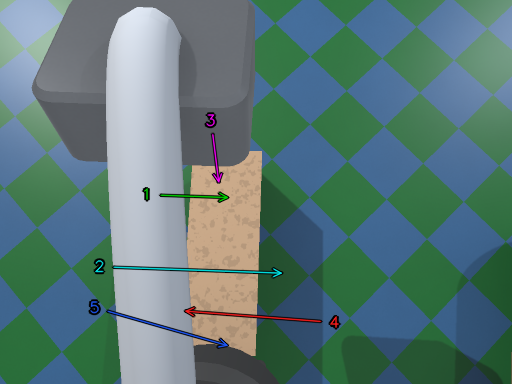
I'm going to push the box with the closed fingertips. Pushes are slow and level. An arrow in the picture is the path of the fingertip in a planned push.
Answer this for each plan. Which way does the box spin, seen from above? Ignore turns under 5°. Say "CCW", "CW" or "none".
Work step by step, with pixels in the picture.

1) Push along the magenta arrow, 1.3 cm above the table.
Center of mass: [226, 250]
Path: [212, 134] to [218, 181]
The line of the push goes through the center of mass.
That leaves almost no lever to turn it.
Answer: none
